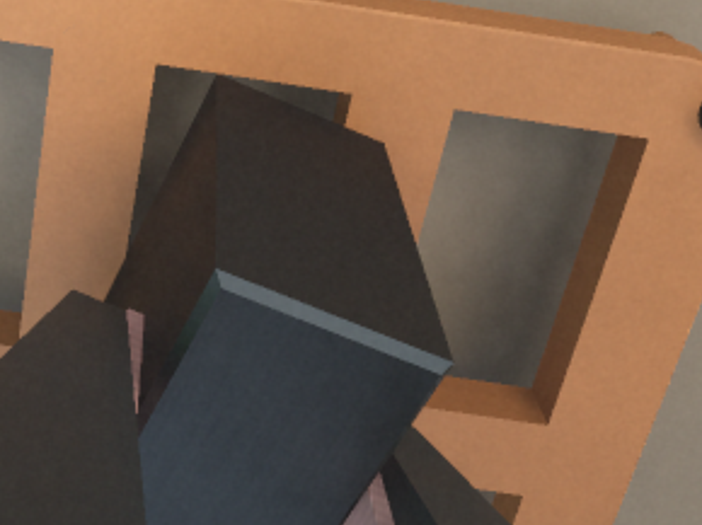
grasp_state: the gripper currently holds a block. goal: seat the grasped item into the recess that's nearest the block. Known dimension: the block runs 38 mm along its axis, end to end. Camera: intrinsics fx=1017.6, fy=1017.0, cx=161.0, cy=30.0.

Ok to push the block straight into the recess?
No. Turn the block 15 deg anticlockwise, as seen from its tail end. Then slide it straight in.

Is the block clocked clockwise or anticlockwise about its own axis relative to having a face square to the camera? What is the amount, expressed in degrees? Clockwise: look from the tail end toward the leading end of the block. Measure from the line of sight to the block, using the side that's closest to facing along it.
25 deg clockwise

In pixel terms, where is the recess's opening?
[223, 235]

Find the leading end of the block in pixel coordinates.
[227, 240]

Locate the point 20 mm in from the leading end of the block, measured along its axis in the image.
[228, 351]

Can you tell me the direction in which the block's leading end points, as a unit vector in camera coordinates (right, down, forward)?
[0.05, -0.37, 0.93]

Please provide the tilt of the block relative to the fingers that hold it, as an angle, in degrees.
8

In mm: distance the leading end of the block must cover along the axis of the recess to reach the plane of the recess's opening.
0.7 mm

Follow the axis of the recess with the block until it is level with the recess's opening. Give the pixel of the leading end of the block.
[227, 236]

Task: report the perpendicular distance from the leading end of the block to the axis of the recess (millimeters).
0.5
